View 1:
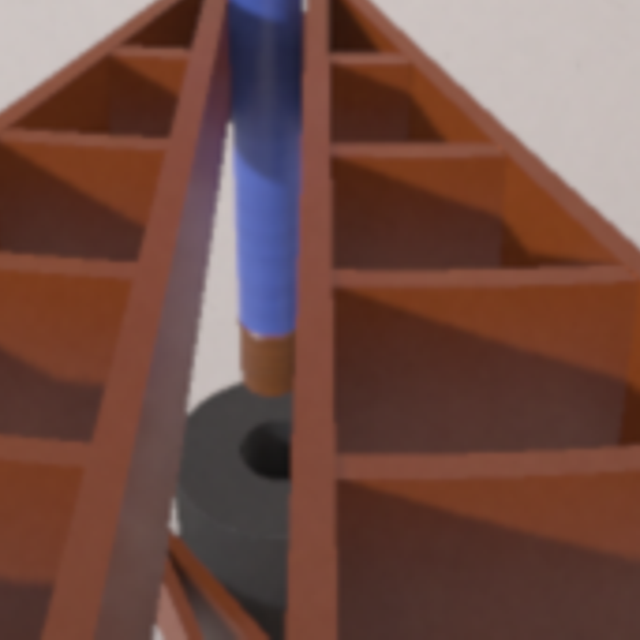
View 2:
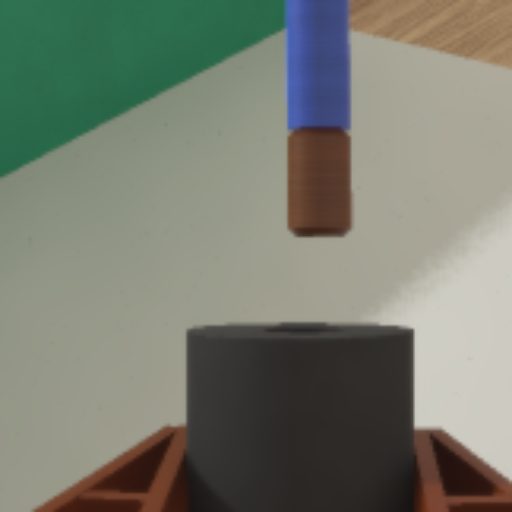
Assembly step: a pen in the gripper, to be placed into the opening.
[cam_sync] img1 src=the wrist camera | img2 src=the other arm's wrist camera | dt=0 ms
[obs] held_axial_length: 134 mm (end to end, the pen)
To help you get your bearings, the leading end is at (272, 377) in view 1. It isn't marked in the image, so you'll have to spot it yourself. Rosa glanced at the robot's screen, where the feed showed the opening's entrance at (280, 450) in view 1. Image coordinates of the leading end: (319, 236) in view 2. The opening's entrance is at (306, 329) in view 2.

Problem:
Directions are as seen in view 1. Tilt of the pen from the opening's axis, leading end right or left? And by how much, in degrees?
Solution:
1 deg right
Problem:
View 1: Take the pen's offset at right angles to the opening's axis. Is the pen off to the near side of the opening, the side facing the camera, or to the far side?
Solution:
far
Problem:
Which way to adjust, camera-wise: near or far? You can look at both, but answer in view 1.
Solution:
Near.
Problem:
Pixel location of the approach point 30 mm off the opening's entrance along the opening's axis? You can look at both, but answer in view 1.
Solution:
(281, 308)
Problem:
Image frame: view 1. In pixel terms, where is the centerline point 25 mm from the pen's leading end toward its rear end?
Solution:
(270, 249)
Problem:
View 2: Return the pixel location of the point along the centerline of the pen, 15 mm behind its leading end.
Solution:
(318, 117)
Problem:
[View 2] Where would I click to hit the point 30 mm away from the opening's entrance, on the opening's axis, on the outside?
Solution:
(305, 85)
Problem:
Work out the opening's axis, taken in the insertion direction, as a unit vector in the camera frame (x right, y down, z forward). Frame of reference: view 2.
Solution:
[0.00, 0.99, -0.14]
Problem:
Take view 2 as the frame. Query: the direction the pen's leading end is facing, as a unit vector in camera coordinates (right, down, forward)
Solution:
[0.01, 0.99, -0.15]
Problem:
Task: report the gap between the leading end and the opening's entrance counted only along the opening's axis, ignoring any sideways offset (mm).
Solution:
11
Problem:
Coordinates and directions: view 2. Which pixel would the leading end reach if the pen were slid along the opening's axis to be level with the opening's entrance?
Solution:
(320, 327)
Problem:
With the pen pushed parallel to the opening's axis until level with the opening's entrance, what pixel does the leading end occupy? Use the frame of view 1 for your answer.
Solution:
(272, 427)
